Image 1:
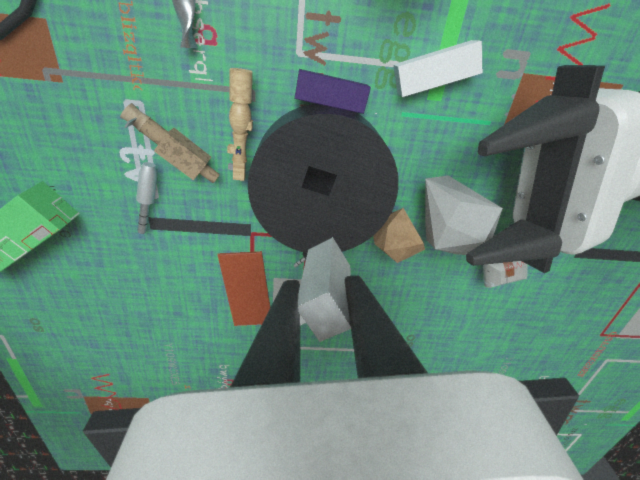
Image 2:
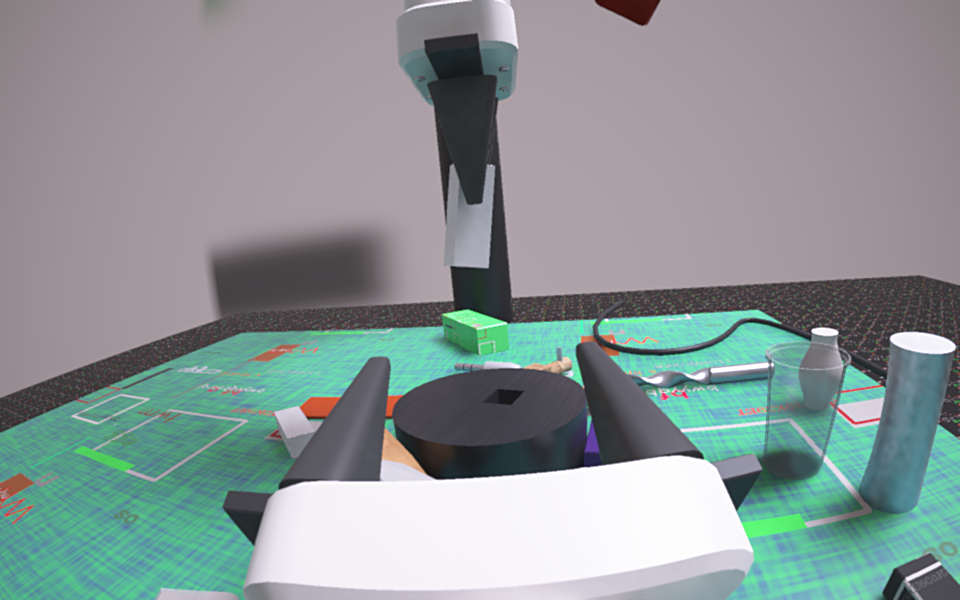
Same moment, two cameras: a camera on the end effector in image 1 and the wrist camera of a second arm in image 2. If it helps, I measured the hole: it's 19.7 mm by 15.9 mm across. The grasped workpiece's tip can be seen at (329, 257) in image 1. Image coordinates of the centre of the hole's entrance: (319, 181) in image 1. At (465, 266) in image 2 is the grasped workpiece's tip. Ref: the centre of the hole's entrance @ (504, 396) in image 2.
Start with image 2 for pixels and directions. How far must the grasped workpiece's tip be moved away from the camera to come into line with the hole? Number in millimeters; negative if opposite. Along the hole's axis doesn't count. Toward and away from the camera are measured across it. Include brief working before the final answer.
Image 2: leading end at (465, 266), hole at (504, 396)
Image 1: leading end at (329, 257), hole at (319, 181)
Let g be the gap along the axis, d the offset away from image 2's camera, and s the offset to the right in image 2
s ≈ -13.4 mm
In image 2 it looks 64.0 mm out along the axis: 0.93 g + 0.38 d + 0.01 s = 64.0
In image 1 it looks 1.8 mm across the axis (right is positive): -1.0 d - 0.04 s = 1.8
Solving: g = 69.5 mm, d = -1.3 mm
So: 1.3
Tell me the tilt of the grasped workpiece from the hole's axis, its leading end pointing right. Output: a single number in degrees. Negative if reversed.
-9
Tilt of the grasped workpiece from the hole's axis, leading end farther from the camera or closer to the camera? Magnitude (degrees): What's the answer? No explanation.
5° closer
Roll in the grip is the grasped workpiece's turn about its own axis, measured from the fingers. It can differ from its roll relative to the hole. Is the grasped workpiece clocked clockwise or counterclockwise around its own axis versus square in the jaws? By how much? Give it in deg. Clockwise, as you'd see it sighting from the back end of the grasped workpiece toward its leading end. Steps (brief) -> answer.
Across its leading end, its midline runs from (448, 265) to (482, 267)
Square in the fingers, that would run from (447, 265) to (484, 267)
So it's rolled about 27° counterclockwise
So: 27° counterclockwise
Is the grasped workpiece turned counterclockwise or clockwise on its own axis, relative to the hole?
Clockwise
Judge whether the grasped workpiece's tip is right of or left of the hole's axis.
Left
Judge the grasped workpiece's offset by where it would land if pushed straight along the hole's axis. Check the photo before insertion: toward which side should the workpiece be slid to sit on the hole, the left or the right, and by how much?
The right, 13.4 mm
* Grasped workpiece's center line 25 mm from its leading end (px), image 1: (327, 283)
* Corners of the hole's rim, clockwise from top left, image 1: (308, 165), (337, 175), (328, 196), (301, 187)
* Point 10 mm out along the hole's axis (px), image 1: (319, 187)
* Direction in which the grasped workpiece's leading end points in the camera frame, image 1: [0.07, -0.40, 0.92]
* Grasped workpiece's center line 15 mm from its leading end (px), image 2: (467, 236)
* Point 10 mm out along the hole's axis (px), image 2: (502, 378)
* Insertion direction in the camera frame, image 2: [0.09, 0.98, 0.17]
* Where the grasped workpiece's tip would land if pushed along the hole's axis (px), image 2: (479, 399)
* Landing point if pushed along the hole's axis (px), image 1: (323, 199)
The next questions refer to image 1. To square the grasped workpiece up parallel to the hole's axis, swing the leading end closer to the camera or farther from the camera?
Closer
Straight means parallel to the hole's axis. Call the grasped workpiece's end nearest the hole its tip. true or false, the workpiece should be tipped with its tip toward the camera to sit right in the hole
true
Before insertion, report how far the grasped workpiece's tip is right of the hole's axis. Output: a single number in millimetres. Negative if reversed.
1.6
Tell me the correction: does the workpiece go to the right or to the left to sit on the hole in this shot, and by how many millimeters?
To the left, 1.6 millimeters
